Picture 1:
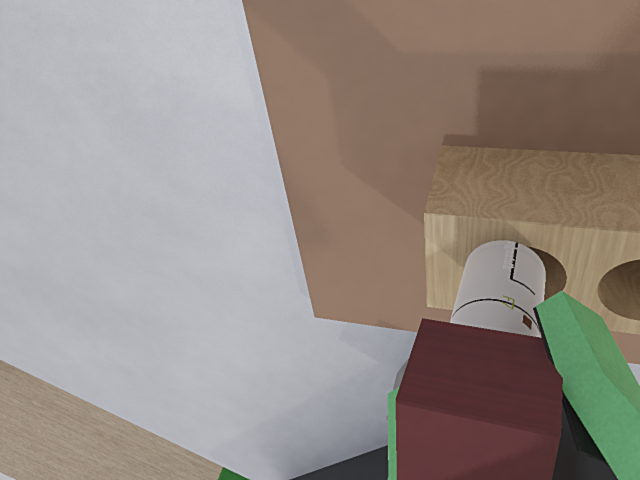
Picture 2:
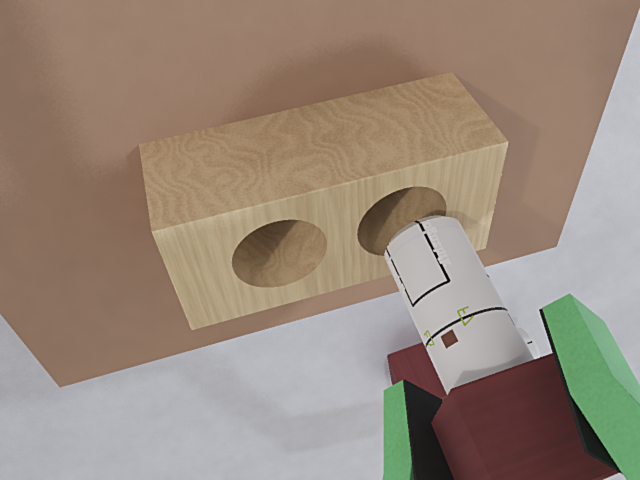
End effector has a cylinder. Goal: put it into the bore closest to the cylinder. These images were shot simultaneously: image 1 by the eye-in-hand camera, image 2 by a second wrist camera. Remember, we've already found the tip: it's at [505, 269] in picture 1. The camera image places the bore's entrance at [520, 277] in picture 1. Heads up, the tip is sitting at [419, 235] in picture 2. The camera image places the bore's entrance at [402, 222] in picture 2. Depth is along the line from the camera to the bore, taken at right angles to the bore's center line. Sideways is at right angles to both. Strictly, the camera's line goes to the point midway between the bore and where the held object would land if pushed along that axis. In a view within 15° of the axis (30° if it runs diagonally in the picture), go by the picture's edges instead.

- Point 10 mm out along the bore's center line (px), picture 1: [517, 304]
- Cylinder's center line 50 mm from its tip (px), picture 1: [481, 405]
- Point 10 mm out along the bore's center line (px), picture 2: [417, 251]
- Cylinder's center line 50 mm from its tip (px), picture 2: [513, 423]
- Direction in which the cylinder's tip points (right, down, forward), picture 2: [-0.32, -0.81, 0.49]
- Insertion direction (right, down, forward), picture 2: [-0.28, -0.70, 0.65]
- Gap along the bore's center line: 1.8 mm
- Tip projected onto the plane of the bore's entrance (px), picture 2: [416, 230]
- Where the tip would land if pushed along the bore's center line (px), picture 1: [505, 264]
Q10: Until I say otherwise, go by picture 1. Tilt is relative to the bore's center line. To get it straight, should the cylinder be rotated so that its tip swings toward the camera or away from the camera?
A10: Toward the camera
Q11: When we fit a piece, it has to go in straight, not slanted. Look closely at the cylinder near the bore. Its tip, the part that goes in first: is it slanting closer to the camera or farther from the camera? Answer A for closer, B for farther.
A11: B
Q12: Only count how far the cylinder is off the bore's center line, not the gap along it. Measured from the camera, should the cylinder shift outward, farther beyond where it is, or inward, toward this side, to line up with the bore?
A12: Outward
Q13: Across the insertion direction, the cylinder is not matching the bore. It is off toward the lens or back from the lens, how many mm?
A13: Toward the lens, 4.4 mm.
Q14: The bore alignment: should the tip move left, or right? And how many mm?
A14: Right, 4.1 mm
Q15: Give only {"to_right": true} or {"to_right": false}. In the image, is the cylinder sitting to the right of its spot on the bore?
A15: {"to_right": false}
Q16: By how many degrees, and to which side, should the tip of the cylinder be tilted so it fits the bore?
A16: 2° to the left
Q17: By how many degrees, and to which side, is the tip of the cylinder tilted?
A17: 2° to the right
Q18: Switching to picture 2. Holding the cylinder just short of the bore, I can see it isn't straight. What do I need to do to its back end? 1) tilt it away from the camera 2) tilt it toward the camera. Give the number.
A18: 2
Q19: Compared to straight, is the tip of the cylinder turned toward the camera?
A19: Yes
